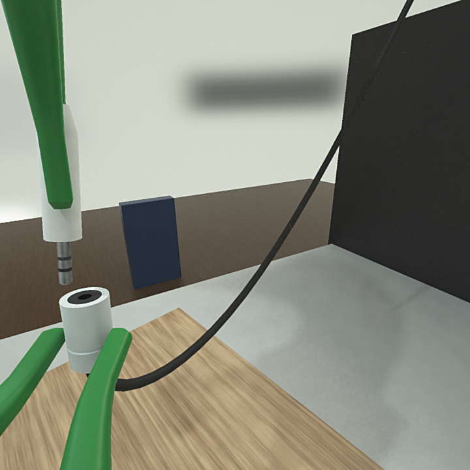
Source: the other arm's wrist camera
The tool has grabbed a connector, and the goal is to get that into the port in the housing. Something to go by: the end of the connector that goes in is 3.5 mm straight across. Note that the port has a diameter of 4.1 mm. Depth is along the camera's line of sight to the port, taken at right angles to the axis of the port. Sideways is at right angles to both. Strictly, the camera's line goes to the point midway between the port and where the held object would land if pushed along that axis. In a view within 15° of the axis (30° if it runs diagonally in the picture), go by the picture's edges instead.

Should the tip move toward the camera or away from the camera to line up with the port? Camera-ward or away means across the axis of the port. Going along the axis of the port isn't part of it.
Away

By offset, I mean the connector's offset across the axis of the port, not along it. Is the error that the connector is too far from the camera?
No

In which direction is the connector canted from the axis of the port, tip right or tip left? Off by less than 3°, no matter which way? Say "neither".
Left

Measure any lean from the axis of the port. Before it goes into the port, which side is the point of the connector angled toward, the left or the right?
It's angled toward the left.

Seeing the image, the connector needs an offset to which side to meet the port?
The right

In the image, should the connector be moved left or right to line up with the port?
Right

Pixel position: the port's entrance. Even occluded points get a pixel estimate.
(84, 296)

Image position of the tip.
(65, 283)

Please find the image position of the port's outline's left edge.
(77, 298)

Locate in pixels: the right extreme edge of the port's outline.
(91, 295)

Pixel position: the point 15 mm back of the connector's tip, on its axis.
(63, 234)

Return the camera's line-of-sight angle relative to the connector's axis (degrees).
69

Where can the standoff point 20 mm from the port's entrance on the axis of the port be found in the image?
(76, 236)

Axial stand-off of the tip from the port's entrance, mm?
7 mm

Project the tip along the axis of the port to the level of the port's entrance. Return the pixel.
(68, 303)
